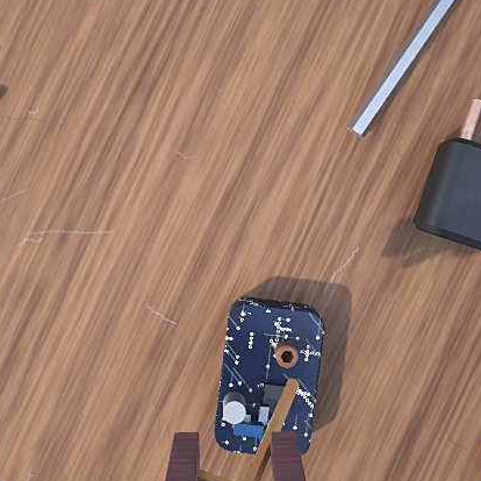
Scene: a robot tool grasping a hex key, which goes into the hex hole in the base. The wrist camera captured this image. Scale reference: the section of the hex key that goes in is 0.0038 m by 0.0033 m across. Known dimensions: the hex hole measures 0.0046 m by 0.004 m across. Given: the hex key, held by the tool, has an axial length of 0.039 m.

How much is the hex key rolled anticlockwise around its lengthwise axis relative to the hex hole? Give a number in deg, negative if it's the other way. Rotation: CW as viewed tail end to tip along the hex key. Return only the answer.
+8
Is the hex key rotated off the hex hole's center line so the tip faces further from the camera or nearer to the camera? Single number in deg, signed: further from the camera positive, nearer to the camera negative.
-16
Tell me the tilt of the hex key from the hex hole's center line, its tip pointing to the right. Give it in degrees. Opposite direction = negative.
+31
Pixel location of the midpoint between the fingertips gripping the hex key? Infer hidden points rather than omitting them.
(235, 445)
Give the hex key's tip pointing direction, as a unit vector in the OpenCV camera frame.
[0.41, -0.38, 0.83]
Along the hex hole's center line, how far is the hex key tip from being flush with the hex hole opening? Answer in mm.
21.5 mm
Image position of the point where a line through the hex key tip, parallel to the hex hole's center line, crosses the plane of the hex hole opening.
(285, 357)
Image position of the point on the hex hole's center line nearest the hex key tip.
(295, 381)
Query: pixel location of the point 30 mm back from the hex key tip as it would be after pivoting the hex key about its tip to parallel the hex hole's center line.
(309, 433)
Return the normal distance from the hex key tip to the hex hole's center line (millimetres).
0.6 mm
